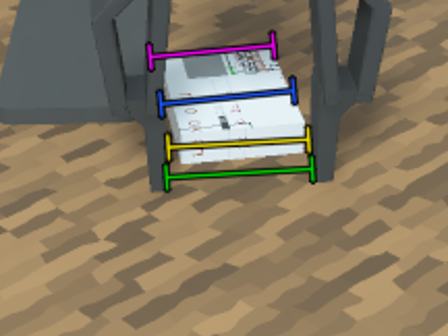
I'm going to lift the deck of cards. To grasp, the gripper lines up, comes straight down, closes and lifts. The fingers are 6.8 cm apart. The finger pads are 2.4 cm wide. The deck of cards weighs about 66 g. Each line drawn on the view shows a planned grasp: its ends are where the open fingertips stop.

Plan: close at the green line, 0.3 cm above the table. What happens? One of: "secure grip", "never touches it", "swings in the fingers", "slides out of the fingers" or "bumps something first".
never touches it
